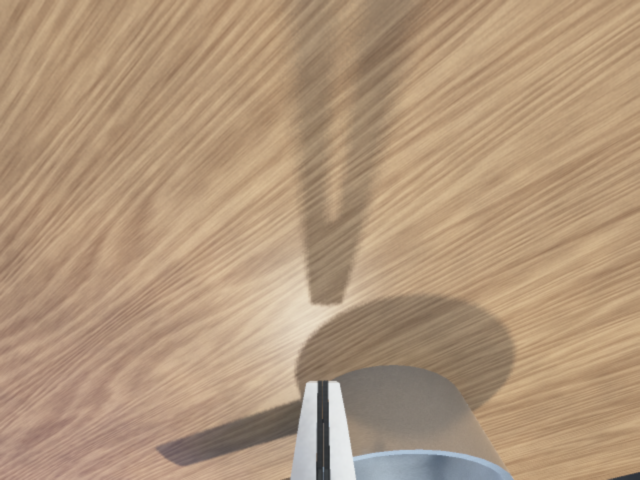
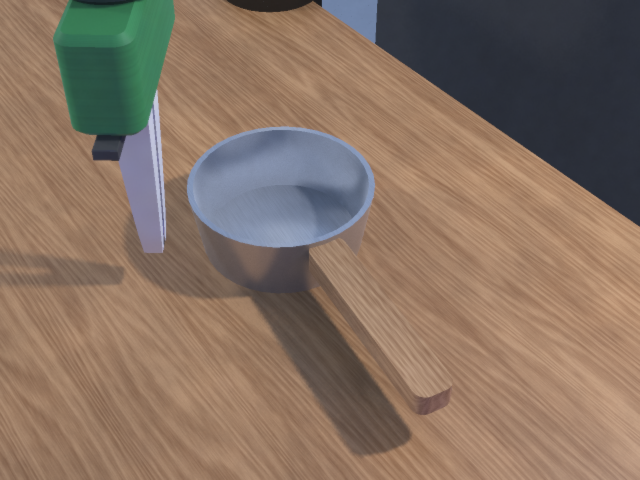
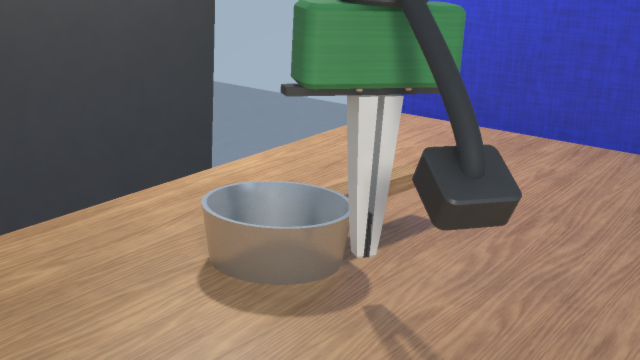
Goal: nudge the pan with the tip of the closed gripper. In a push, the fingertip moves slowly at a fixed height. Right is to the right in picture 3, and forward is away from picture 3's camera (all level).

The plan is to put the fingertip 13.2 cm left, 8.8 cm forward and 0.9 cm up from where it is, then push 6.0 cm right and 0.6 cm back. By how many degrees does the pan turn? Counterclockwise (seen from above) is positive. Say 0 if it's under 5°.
-15
